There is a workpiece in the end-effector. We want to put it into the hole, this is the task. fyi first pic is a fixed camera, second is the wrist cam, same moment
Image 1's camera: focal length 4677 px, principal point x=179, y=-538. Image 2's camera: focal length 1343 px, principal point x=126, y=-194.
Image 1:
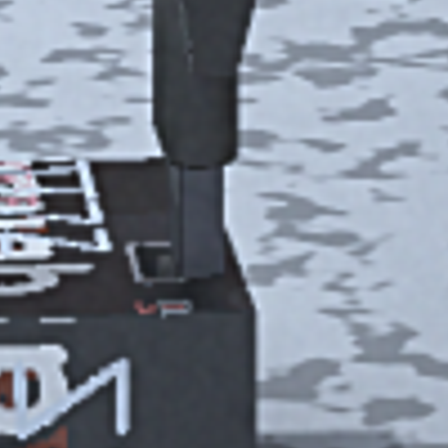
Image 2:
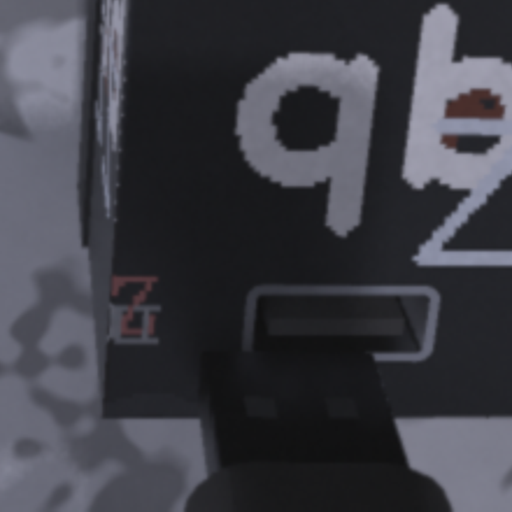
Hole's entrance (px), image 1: x=160, y=262
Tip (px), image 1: x=196, y=259
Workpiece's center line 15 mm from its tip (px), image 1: x=195, y=117
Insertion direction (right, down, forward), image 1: [0.00, 0.99, 0.13]
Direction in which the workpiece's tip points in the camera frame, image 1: [0.00, 0.99, 0.17]
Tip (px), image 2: x=285, y=377
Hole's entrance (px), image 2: x=340, y=323
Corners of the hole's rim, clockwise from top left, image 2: x=256, y=293, x=430, y=294, x=422, y=352, x=250, y=352
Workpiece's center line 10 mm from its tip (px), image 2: x=309, y=487
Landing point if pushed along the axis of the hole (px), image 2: x=281, y=363
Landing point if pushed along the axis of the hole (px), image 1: x=196, y=273
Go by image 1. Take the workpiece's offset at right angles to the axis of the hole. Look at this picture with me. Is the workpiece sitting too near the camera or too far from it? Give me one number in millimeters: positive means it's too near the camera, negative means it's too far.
+4 mm
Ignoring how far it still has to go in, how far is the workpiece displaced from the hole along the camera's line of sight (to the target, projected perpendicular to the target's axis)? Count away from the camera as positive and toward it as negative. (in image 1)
-4 mm
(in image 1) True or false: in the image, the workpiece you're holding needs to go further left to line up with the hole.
True
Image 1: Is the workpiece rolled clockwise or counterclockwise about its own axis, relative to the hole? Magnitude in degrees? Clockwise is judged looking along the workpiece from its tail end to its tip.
Counterclockwise, 1°
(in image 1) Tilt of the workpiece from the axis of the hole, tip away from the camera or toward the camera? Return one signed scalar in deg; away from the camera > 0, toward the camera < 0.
2
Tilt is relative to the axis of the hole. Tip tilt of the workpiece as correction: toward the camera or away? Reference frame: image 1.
As correction, the tip should be tilted 2° toward the camera.
